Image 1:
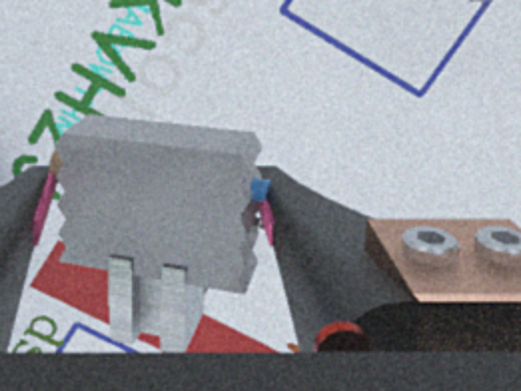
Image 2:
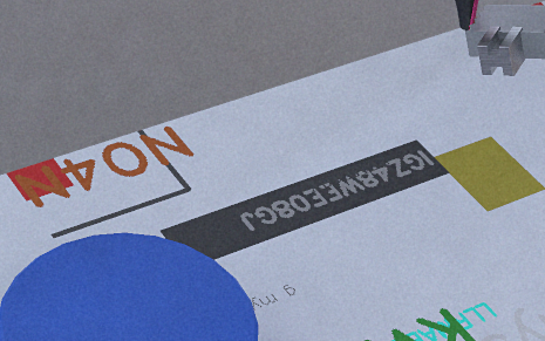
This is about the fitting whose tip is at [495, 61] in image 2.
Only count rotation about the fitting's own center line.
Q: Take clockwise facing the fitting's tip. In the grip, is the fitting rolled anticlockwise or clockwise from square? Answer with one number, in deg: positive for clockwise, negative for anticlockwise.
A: -19
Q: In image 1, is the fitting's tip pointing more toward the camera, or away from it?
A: Away
